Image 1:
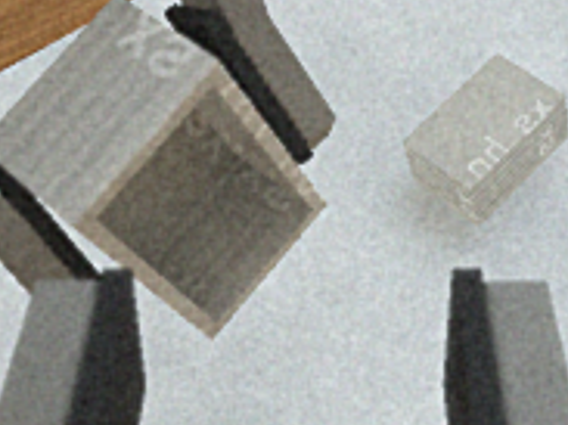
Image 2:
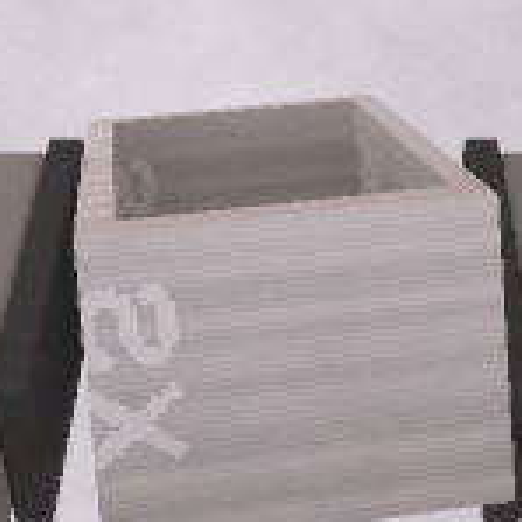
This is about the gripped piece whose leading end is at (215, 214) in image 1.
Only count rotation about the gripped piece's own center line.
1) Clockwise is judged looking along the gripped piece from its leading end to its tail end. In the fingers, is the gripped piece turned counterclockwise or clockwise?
Counterclockwise
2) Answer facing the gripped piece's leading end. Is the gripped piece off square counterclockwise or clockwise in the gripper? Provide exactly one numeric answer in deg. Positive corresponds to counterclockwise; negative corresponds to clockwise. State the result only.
+9
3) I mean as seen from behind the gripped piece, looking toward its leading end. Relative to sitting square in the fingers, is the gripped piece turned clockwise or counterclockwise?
Clockwise
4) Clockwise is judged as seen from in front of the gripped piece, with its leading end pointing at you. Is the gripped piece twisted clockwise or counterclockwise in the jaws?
Counterclockwise
